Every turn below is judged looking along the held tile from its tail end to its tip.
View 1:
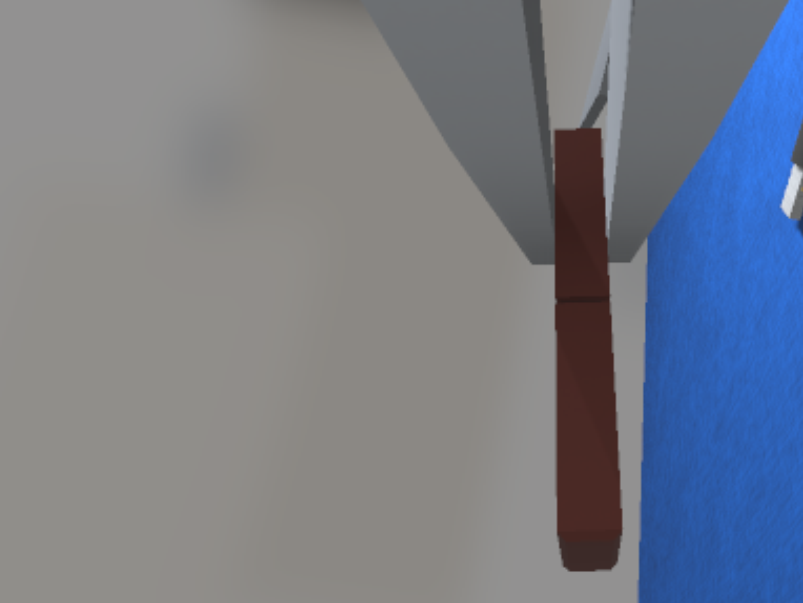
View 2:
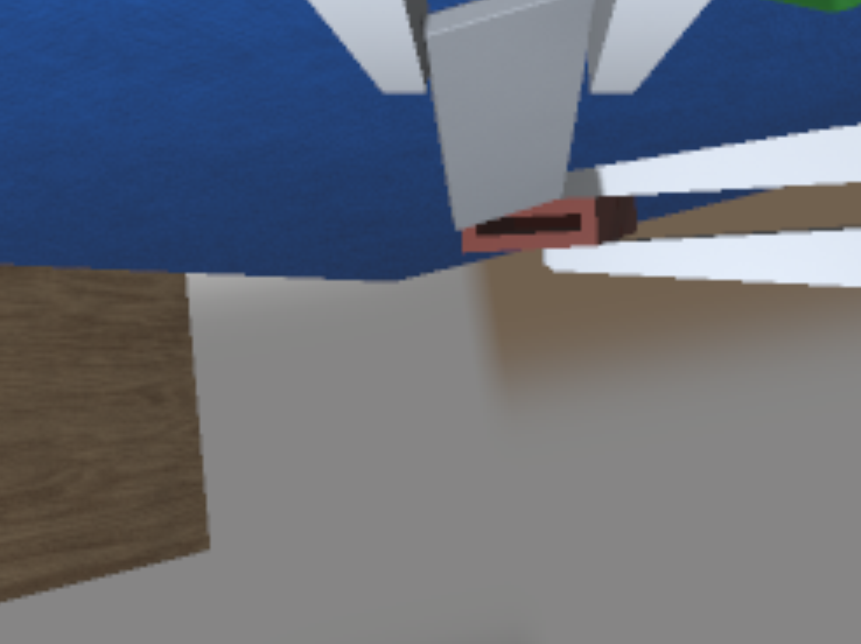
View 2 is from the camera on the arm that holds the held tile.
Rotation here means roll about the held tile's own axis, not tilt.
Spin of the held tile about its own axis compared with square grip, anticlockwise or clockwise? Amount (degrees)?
18° anticlockwise
